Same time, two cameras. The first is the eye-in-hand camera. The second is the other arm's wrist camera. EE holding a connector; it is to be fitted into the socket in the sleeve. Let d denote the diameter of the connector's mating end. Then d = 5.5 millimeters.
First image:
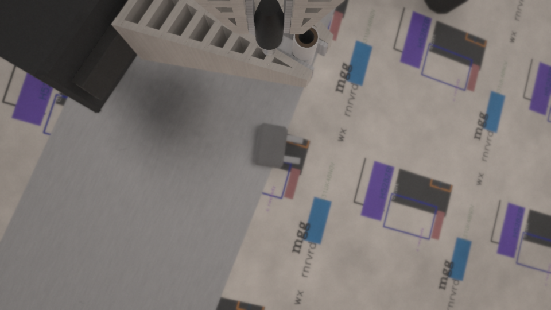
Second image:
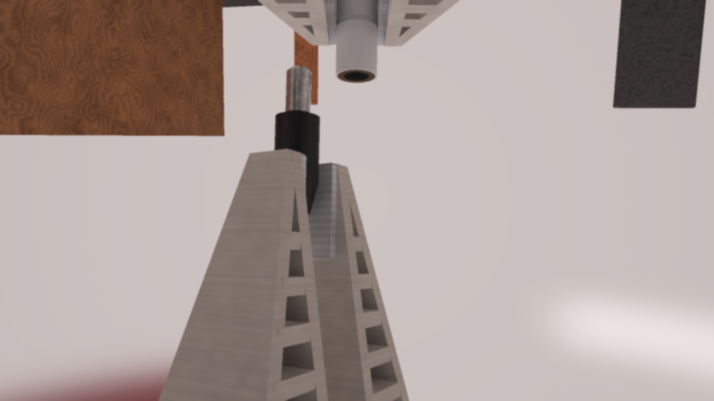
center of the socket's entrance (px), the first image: (306, 36)
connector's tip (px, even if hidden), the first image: (269, 49)
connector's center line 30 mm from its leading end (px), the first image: (269, 10)
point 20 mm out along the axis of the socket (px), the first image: (311, 10)
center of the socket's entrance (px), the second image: (356, 76)
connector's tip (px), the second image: (299, 68)
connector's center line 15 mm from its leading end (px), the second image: (297, 135)
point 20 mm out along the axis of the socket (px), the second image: (355, 158)
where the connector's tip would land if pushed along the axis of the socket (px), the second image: (299, 60)
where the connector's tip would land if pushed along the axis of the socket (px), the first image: (269, 51)

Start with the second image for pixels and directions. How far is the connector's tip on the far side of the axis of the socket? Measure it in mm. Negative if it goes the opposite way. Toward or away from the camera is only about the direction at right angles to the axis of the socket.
-8.8

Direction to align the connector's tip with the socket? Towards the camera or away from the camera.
away
